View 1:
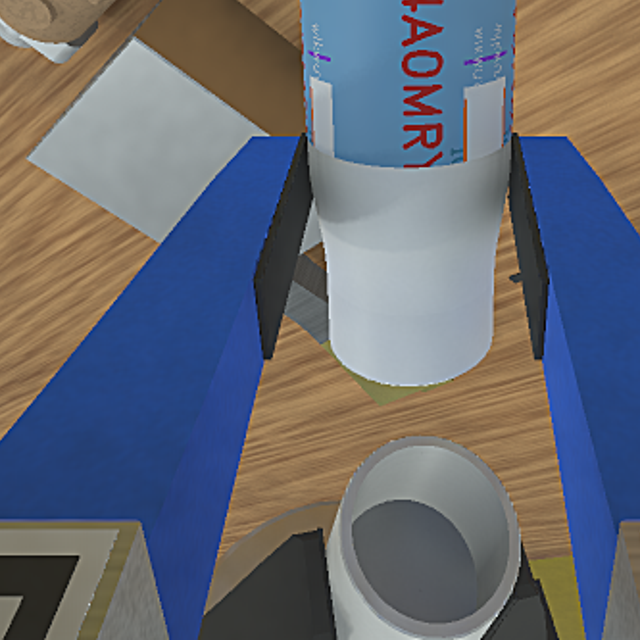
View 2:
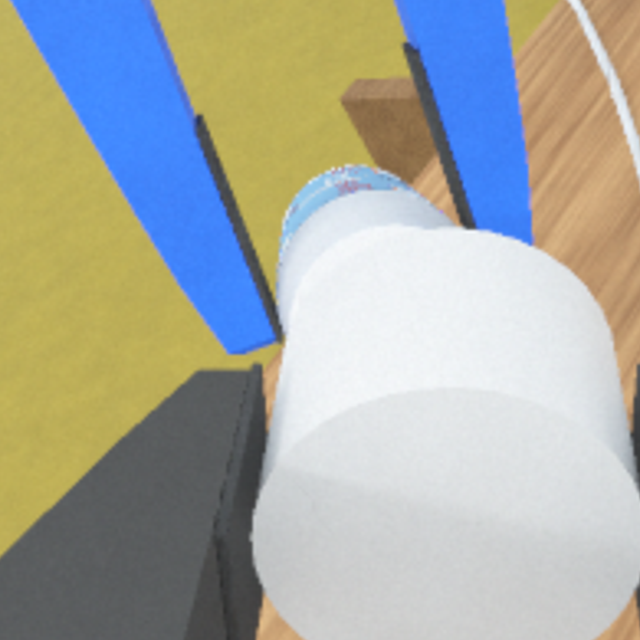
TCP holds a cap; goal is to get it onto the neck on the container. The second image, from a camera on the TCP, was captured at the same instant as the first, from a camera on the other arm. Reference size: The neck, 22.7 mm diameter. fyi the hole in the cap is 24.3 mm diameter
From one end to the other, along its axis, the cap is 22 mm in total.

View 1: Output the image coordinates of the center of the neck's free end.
[411, 333]

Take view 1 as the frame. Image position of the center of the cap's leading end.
[431, 526]

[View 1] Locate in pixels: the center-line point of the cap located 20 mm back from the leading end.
[404, 581]

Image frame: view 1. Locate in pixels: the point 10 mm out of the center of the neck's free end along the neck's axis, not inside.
[412, 394]

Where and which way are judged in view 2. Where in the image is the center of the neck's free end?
[394, 329]

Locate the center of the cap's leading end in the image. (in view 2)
[449, 372]

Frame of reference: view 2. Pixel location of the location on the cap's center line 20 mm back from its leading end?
[449, 529]

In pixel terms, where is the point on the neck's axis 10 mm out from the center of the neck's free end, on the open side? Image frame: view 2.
[401, 346]

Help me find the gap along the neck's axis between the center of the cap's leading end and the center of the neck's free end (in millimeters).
32.4 mm

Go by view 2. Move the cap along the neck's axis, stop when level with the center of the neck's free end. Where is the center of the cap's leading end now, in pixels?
[416, 312]

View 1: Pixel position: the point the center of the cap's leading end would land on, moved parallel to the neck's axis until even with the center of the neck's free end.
[431, 338]

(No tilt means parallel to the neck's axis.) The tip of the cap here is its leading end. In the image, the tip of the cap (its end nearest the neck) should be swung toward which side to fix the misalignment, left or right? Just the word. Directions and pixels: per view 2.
left

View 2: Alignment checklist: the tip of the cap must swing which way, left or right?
left

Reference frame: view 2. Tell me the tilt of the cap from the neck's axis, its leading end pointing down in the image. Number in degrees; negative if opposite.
-23

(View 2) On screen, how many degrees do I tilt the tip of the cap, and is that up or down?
23°, down

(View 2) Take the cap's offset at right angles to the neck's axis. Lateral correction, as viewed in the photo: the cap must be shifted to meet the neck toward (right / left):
Left

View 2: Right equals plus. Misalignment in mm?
2.3 mm

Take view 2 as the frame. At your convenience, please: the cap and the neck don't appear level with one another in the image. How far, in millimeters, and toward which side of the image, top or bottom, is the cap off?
Toward the top, 1.9 mm

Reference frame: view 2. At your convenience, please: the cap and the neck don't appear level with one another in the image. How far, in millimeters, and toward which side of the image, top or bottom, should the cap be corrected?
Toward the bottom, 1.9 mm
